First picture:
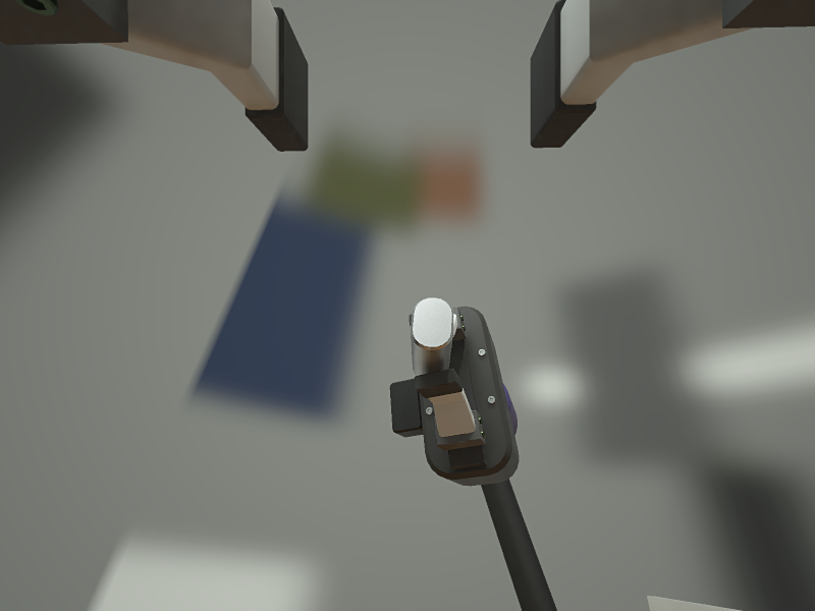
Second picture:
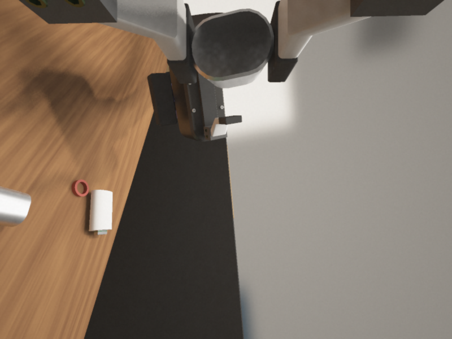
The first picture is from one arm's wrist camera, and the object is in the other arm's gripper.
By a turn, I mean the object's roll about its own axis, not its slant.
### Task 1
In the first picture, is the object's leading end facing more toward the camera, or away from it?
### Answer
Toward
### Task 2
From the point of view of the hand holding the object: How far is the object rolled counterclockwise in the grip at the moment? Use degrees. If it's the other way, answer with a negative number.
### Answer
10
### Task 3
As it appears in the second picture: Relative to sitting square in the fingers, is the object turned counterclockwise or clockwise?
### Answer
Counterclockwise
